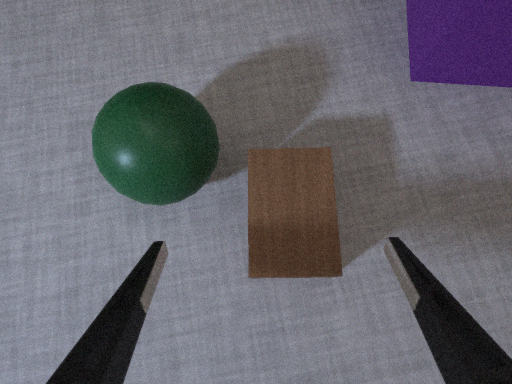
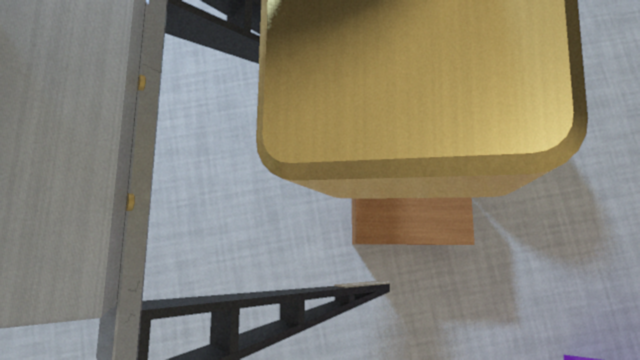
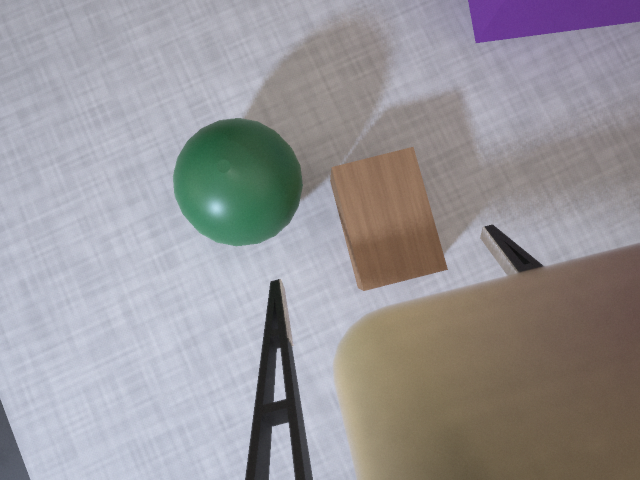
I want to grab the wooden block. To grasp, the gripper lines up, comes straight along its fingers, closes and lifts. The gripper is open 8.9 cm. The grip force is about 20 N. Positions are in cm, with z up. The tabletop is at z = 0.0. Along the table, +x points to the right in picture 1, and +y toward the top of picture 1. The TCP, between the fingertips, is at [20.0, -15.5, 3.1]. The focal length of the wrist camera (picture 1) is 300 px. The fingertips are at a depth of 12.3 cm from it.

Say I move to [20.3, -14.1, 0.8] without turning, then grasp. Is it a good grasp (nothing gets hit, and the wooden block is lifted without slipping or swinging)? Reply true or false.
true
